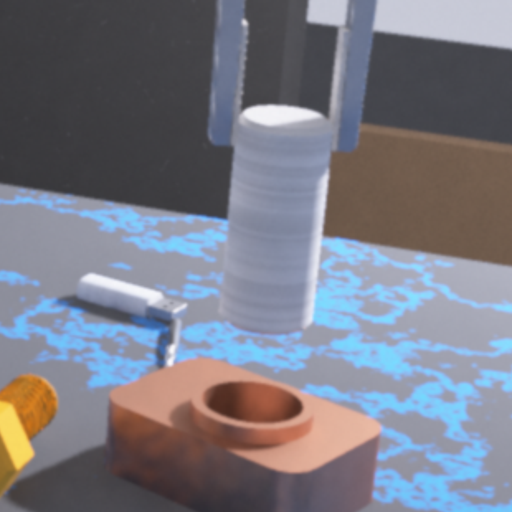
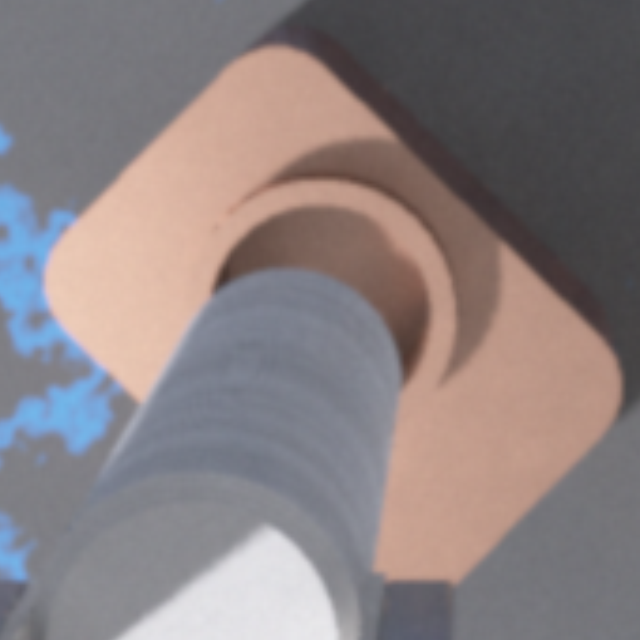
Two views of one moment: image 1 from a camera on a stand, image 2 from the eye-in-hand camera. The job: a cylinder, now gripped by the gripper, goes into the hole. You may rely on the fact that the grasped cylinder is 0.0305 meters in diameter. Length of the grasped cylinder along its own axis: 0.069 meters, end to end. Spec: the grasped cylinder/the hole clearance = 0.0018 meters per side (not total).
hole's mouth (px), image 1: [252, 401]
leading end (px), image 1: [264, 320]
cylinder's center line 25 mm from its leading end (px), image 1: [272, 248]
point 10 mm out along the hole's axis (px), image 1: [255, 374]
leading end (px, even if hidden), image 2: [288, 377]
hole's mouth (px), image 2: [319, 315]
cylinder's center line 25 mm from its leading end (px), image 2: [261, 452]
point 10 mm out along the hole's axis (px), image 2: [312, 337]
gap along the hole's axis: 29.5 mm
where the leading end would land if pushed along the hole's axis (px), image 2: [312, 308]
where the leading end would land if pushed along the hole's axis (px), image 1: [256, 403]
